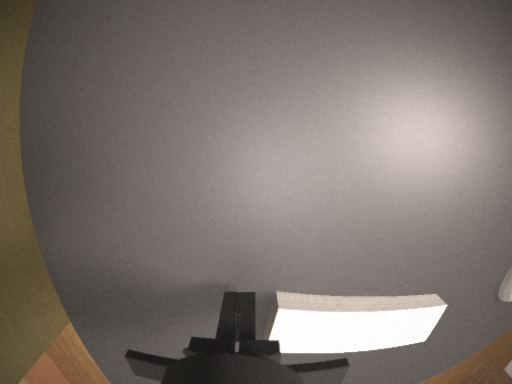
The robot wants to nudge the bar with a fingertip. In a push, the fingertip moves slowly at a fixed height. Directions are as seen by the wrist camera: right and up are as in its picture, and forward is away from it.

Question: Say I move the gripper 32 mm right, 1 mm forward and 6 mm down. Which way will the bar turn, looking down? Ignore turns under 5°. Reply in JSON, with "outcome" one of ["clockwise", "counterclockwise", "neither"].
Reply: {"outcome": "neither"}

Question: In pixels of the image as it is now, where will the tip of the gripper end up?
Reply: (289, 312)

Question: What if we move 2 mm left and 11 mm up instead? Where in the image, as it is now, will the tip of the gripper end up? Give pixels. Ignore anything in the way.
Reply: (237, 290)
